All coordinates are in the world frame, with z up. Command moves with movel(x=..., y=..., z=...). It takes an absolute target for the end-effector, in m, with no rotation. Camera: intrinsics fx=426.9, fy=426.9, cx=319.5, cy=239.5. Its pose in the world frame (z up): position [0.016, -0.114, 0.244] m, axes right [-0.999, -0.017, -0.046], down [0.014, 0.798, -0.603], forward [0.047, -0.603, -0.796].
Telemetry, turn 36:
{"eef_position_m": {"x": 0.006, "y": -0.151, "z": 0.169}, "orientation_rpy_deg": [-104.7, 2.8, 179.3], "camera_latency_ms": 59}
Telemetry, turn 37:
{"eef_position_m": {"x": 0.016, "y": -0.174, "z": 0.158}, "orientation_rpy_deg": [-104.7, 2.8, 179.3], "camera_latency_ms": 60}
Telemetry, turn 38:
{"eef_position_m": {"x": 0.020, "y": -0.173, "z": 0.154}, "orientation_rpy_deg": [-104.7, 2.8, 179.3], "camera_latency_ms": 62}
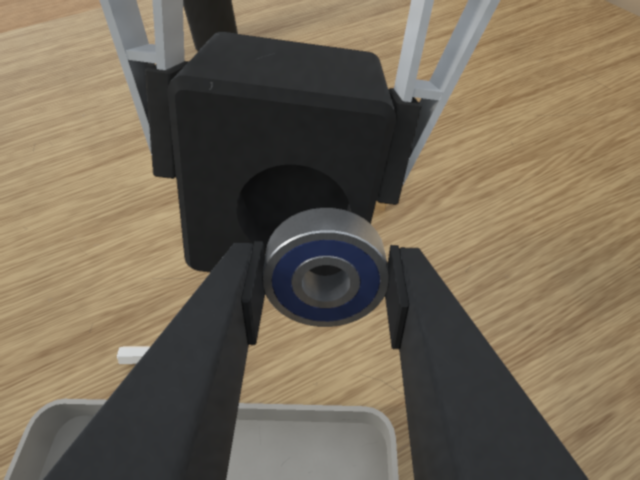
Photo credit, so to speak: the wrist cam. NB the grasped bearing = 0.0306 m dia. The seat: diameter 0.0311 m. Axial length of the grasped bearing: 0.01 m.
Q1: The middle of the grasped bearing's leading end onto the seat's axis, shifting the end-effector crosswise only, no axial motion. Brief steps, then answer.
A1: Now at {"x": 0.020, "y": -0.173, "z": 0.154}
Move by {"x": 0.009, "y": -0.001, "z": 0.006}
x: 0.020 + 0.009 = 0.029
y: -0.173 - 0.001 = -0.174
z: 0.154 + 0.006 = 0.160
So: movel(x=0.029, y=-0.174, z=0.160)
